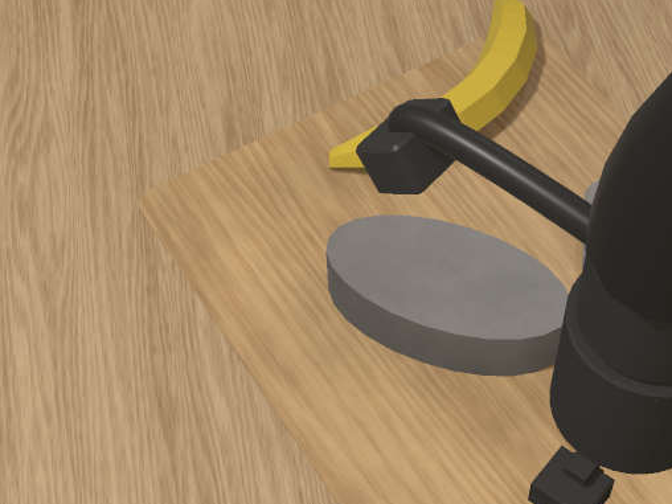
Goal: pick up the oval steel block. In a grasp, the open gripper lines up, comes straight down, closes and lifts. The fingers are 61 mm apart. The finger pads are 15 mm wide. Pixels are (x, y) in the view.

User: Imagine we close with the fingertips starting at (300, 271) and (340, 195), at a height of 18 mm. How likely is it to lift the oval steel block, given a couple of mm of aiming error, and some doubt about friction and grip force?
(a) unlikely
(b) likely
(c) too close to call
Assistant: a
